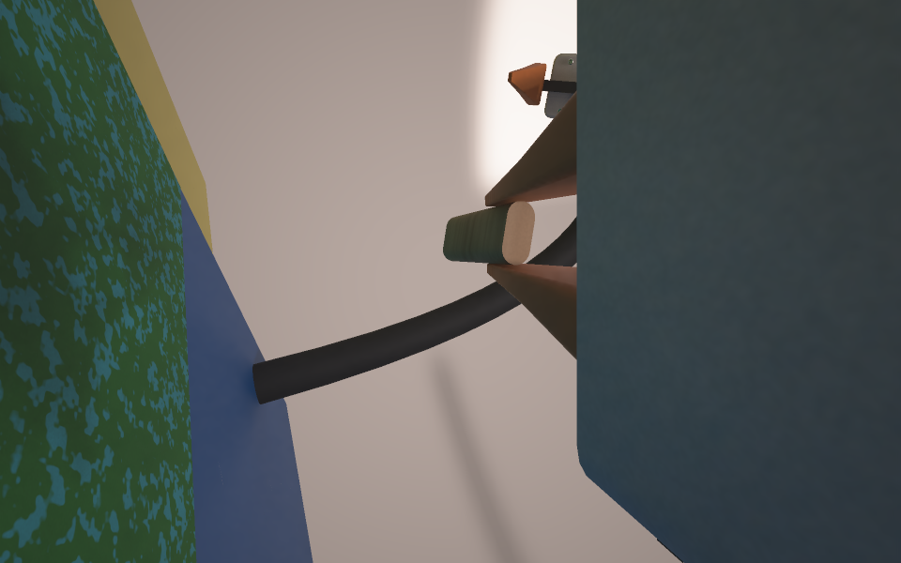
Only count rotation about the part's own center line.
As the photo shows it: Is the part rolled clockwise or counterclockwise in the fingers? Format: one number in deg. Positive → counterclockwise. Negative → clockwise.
-13

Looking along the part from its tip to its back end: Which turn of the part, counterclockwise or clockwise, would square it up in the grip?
clockwise
